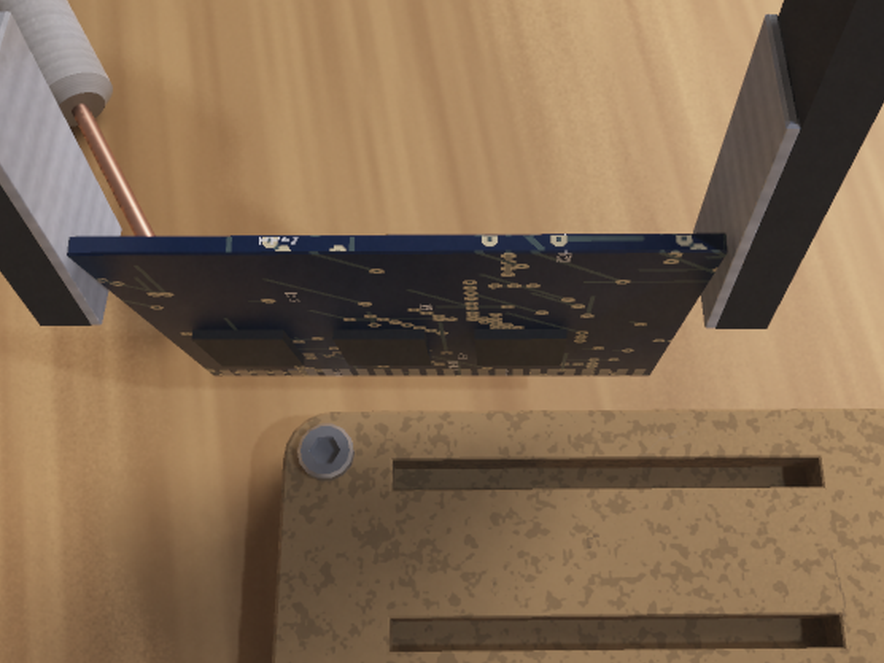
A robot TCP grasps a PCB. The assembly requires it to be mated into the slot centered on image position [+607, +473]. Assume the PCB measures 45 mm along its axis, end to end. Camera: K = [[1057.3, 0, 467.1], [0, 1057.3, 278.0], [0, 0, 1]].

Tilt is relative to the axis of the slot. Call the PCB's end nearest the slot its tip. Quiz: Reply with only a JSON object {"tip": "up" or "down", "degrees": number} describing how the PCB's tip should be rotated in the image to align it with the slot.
{"tip": "down", "degrees": 4.1}
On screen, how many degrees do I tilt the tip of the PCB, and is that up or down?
4.1°, down
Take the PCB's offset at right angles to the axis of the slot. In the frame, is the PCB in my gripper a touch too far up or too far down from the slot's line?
up
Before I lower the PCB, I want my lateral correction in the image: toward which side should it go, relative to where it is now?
The right.
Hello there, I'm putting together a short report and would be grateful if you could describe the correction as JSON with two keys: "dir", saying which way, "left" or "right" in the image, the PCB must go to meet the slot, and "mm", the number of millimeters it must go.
{"dir": "right", "mm": 22}
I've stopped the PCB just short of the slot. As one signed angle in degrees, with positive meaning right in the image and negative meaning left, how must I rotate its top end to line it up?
2.4°
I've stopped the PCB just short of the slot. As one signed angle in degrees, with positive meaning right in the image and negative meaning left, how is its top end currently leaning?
-2.4°
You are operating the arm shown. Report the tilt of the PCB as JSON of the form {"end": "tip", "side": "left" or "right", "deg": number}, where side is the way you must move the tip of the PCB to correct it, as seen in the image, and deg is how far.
{"end": "tip", "side": "left", "deg": 2.4}
